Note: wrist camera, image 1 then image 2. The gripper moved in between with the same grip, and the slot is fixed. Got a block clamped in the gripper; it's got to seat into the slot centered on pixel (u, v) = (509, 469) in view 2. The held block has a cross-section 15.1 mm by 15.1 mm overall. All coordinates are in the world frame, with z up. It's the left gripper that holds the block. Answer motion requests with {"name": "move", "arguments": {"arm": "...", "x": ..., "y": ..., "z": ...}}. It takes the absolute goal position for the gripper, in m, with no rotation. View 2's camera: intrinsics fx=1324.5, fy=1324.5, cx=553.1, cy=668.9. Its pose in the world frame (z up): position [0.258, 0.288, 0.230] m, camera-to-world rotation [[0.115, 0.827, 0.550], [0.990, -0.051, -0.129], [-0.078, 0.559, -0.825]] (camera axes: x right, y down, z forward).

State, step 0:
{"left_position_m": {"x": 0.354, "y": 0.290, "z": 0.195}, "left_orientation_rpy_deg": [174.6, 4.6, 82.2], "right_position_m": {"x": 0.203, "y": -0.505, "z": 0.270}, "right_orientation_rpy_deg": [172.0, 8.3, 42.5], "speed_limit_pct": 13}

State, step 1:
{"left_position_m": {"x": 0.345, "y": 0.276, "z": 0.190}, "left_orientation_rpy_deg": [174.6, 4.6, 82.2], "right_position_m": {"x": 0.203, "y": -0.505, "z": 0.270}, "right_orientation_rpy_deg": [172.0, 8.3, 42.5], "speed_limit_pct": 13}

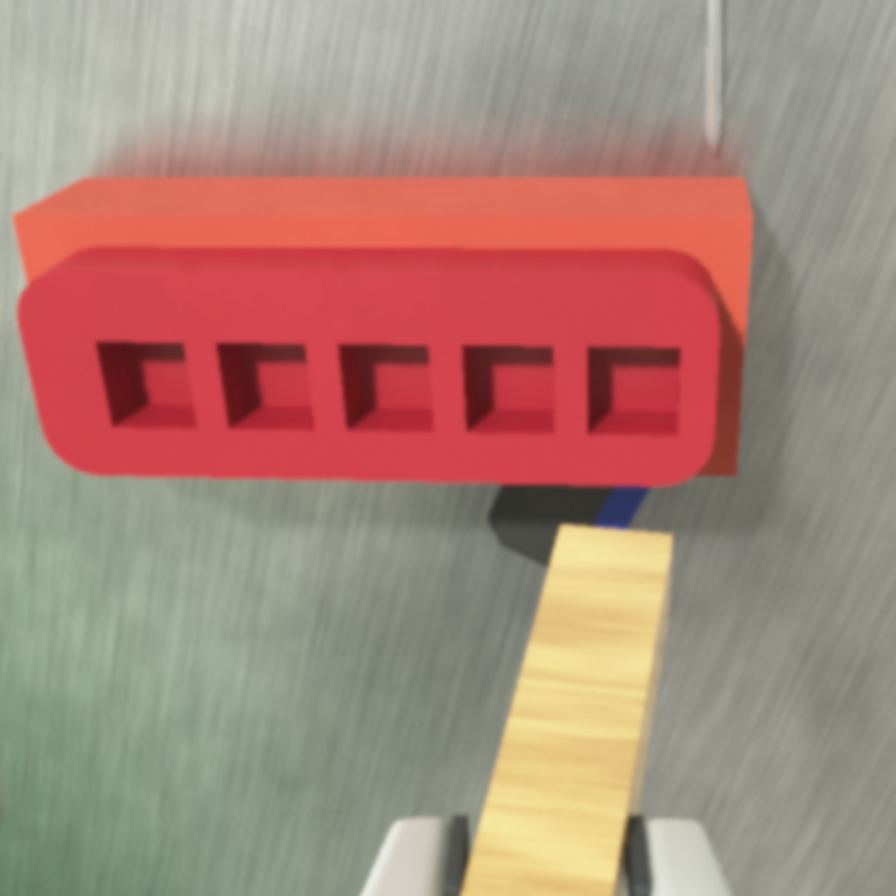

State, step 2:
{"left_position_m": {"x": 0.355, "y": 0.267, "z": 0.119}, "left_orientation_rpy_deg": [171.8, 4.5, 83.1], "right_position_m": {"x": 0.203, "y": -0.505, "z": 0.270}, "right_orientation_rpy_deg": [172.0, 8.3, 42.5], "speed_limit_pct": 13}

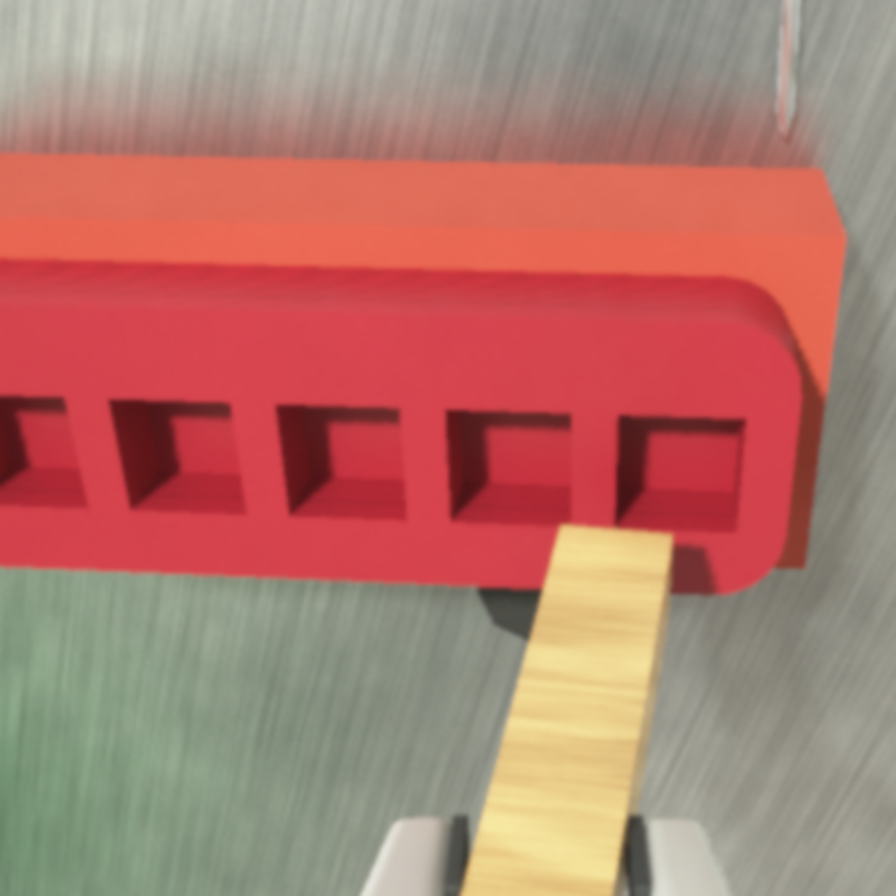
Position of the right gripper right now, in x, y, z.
{"x": 0.203, "y": -0.505, "z": 0.270}
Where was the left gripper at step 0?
{"x": 0.354, "y": 0.290, "z": 0.195}
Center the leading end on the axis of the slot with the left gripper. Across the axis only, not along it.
{"name": "move", "arguments": {"arm": "left", "x": 0.345, "y": 0.252, "z": 0.119}}
